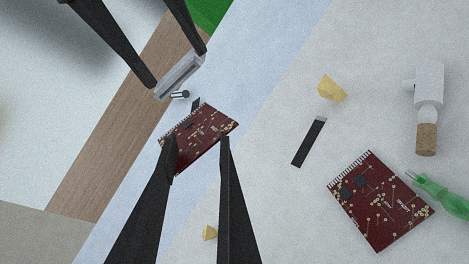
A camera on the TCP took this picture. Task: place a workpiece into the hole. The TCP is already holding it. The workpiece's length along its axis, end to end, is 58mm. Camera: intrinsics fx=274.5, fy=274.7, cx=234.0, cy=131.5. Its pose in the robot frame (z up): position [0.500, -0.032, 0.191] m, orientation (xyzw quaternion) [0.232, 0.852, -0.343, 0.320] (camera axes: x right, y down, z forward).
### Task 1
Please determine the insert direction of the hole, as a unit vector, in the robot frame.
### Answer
[-0.10, -0.98, -0.14]
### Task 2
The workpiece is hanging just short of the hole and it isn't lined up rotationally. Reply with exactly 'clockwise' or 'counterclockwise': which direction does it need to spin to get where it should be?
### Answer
counterclockwise
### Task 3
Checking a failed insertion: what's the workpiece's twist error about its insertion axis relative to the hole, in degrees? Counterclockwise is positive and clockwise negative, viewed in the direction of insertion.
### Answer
-14°
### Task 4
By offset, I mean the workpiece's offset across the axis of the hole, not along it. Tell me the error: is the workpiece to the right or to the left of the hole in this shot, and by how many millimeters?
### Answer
To the right, 10.9 millimeters
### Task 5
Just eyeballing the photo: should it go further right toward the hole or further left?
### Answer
It should go further left.
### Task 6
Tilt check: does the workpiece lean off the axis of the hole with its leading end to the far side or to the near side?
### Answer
far side
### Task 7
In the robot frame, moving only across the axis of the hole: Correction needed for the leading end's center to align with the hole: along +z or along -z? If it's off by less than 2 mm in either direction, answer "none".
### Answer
+z
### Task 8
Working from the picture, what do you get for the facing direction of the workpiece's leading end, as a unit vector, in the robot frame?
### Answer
[0.44, -0.90, -0.10]
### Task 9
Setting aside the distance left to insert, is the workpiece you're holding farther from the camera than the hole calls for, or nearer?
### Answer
Farther
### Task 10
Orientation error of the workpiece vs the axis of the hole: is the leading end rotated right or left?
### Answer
left
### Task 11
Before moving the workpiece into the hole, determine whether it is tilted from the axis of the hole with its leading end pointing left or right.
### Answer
left
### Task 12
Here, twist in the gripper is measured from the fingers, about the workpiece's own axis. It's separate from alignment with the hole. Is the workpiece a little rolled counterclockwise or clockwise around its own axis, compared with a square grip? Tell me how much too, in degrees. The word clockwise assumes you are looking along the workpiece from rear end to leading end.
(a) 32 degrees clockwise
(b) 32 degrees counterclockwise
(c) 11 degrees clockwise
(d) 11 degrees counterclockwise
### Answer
b
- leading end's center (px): [182, 121]
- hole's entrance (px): [176, 82]
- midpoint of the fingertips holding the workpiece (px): [199, 141]
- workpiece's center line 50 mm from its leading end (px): [202, 144]
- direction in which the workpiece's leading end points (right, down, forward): [-0.39, -0.28, 0.88]
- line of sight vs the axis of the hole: 32 degrees
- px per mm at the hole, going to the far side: 1.1
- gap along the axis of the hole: 3.76 cm
